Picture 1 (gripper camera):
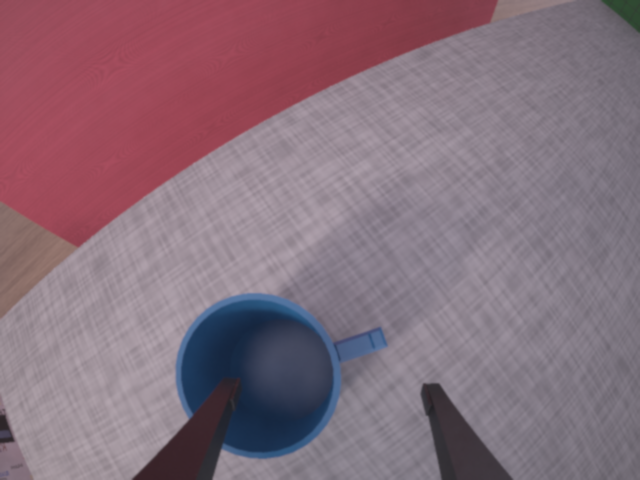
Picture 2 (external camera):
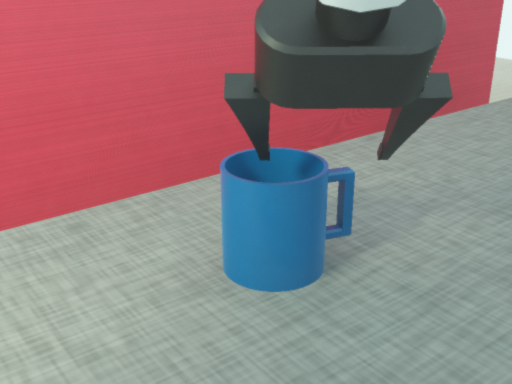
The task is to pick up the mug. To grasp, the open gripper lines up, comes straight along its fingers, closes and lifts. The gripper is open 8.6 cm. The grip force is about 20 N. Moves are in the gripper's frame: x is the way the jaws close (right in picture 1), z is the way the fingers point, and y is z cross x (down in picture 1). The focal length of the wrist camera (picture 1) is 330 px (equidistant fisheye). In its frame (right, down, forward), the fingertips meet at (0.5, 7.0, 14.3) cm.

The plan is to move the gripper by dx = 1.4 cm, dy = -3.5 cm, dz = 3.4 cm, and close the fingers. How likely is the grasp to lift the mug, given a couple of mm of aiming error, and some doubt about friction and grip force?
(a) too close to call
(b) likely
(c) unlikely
c
